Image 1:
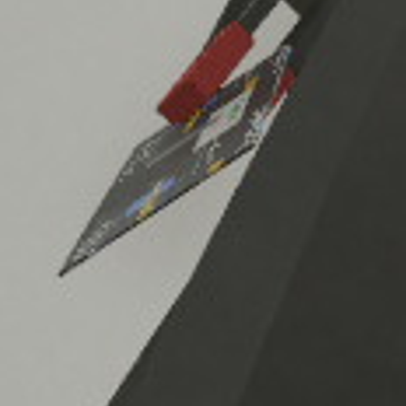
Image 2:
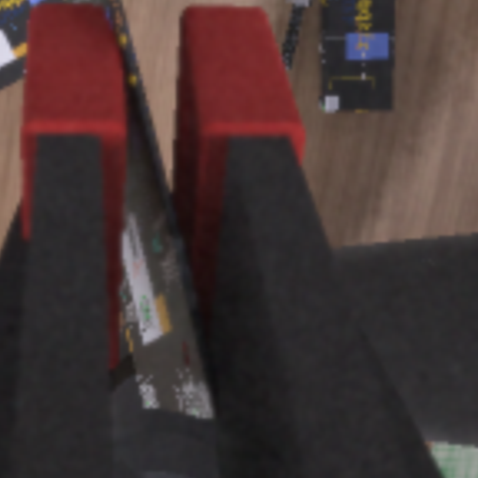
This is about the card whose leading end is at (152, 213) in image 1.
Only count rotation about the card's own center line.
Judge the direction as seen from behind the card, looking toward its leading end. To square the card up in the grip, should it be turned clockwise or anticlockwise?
Clockwise
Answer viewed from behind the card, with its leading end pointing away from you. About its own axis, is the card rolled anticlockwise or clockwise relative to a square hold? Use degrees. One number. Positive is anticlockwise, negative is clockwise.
+13
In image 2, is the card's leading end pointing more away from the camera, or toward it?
Away
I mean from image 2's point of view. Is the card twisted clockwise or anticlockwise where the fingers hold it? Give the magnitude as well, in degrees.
Anticlockwise, 13°
